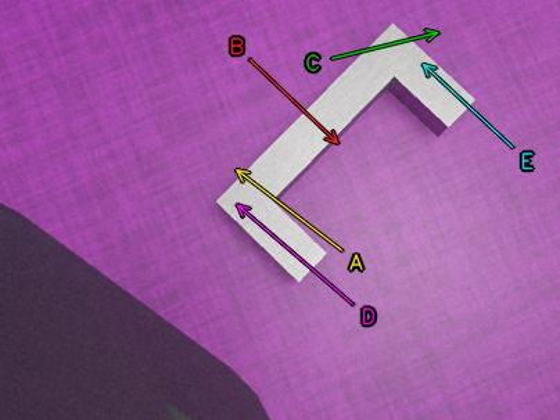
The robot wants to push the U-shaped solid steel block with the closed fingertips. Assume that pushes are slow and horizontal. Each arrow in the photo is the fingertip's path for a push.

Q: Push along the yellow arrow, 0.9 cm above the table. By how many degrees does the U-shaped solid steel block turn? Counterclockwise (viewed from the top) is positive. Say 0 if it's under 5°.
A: -24
